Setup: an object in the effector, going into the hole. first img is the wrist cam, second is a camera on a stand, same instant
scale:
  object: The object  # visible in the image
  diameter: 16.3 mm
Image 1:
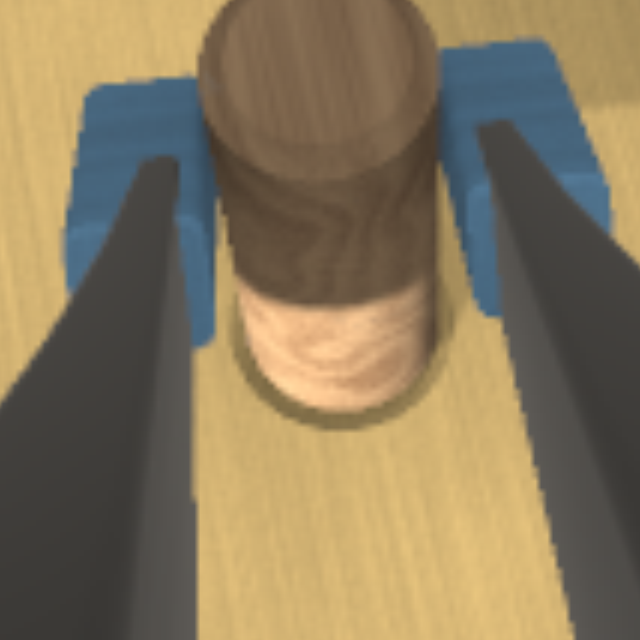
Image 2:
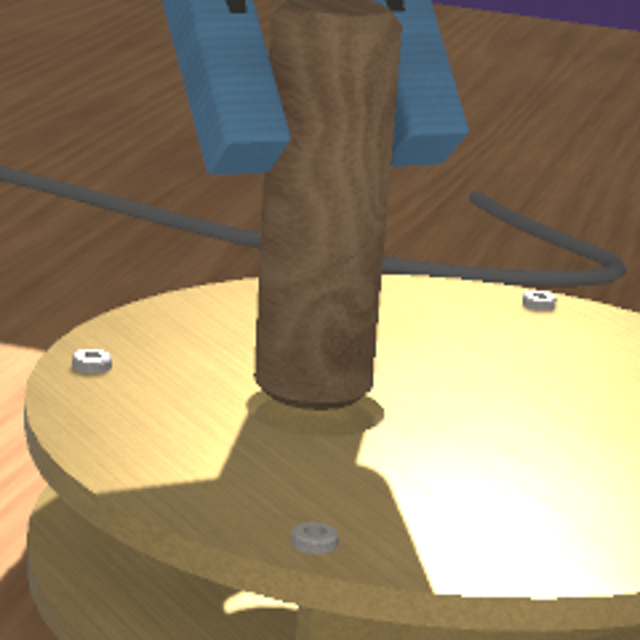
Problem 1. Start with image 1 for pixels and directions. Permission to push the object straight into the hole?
No. Move the object 0.9 mm away from the camera. Then guide it straight in.
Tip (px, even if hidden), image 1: (343, 324)
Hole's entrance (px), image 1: (341, 322)
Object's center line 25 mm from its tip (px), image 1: (332, 209)
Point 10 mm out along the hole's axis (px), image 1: (337, 280)
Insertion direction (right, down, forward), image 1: [0.07, 0.45, 0.89]
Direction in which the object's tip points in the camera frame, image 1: [0.07, 0.45, 0.89]
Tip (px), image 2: (312, 392)
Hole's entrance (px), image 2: (315, 409)
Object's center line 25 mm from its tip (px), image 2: (324, 213)
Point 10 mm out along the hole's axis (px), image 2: (320, 339)
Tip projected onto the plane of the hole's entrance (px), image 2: (311, 406)
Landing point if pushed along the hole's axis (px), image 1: (344, 332)
